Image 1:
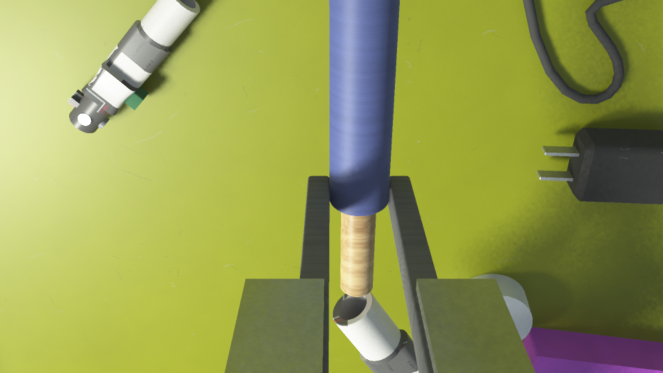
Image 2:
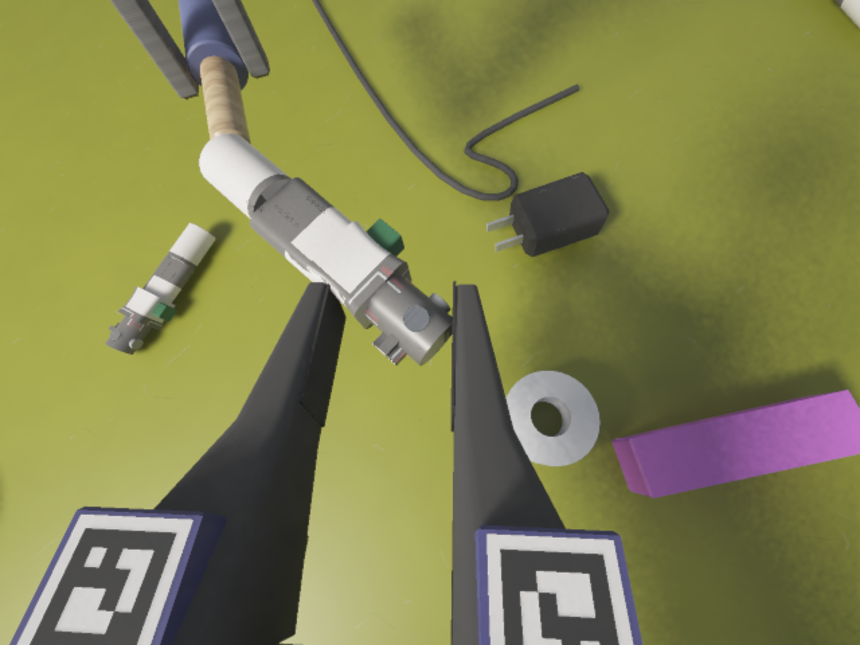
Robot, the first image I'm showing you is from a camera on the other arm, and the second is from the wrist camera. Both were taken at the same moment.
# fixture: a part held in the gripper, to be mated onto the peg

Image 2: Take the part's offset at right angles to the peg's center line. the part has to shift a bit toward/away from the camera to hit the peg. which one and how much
away, 1.1 mm
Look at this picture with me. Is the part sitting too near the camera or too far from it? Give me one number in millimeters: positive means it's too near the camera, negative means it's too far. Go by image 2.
+1.1 mm
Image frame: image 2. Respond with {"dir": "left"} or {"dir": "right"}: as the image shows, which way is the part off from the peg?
{"dir": "left"}
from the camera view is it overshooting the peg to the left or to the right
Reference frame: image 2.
to the left
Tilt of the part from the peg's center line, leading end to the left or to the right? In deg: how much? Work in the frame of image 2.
29° left
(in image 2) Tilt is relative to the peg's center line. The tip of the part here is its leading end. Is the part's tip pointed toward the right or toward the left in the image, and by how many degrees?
Toward the left, 29°
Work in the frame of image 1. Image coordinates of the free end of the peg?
x=356, y=288
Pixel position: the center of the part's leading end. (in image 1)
x=352, y=306
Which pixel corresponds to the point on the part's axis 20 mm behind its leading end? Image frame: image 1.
x=380, y=341
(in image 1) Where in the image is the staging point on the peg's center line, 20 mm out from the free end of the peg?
x=355, y=333
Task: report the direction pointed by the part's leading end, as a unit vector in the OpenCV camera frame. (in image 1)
[-0.50, -0.70, -0.51]
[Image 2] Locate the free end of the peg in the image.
x=232, y=148
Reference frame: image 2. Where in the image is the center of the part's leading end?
x=226, y=160
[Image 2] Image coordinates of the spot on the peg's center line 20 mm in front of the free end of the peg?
x=241, y=201
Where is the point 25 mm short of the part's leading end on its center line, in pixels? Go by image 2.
x=285, y=211
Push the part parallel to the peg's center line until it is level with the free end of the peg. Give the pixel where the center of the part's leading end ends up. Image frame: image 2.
x=223, y=144
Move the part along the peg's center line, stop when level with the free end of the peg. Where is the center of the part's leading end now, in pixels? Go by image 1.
x=352, y=292
